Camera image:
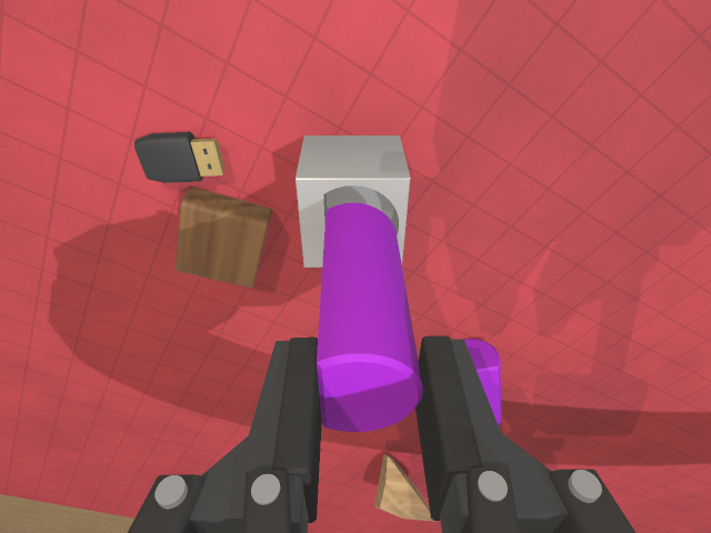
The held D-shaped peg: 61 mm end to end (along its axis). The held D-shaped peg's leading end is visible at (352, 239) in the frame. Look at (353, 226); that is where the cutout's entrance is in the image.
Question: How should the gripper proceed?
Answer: It's lined up and straight, so guide it straight in.
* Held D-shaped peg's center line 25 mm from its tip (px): (354, 289)
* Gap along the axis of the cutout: 7 mm
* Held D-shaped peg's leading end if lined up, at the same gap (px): (353, 237)
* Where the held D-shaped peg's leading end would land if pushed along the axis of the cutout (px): (352, 228)
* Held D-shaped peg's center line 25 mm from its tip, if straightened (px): (353, 289)
